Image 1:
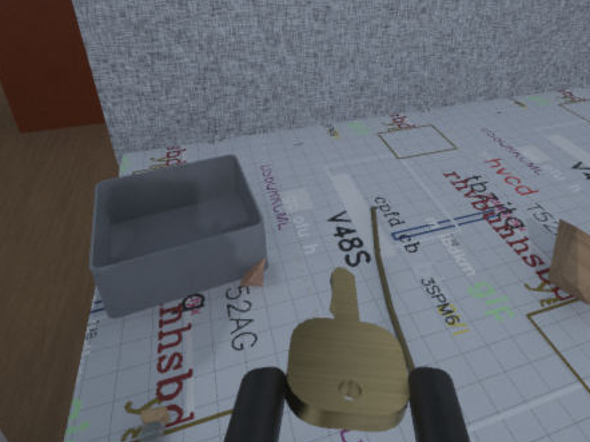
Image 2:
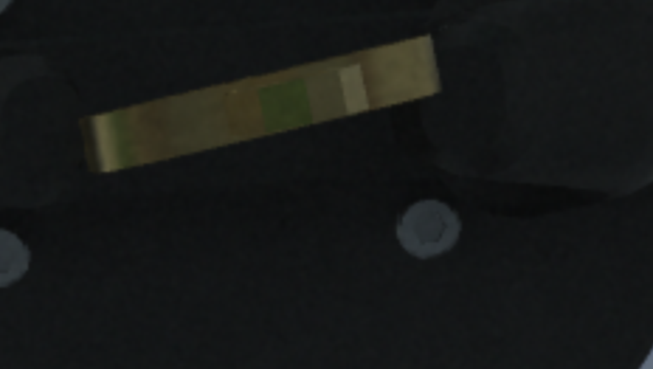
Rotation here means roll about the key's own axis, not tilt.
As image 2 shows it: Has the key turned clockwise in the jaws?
no
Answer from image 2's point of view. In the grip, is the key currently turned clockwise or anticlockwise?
anticlockwise
